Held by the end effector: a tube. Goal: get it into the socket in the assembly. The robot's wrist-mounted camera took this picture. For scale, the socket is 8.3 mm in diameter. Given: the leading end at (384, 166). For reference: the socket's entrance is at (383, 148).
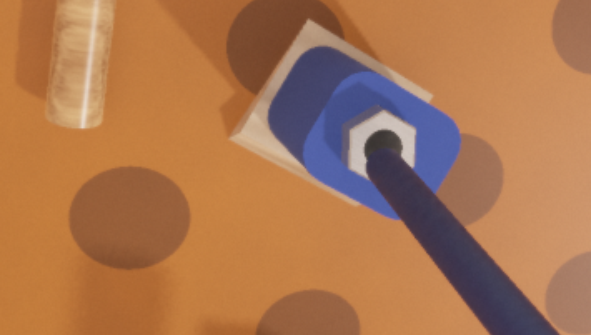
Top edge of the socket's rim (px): (382, 129)
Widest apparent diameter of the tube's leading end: 39 px
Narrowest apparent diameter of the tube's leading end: 35 px
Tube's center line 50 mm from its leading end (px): (466, 264)
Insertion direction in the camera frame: [-0.41, -0.24, 0.88]
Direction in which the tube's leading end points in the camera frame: [-0.38, -0.32, 0.87]

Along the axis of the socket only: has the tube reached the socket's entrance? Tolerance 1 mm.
No
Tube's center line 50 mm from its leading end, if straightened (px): (474, 240)
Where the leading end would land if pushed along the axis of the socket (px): (366, 152)

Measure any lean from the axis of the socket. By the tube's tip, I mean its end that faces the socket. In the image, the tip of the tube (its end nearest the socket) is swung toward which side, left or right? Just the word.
right

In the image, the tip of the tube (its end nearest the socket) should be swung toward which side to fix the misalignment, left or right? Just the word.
left

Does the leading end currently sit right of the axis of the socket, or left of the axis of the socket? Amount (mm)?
Left, 3.6 mm

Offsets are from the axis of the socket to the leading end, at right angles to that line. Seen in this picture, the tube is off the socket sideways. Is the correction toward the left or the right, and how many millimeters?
Toward the right, 3.6 mm

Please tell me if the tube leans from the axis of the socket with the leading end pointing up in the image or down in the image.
Up
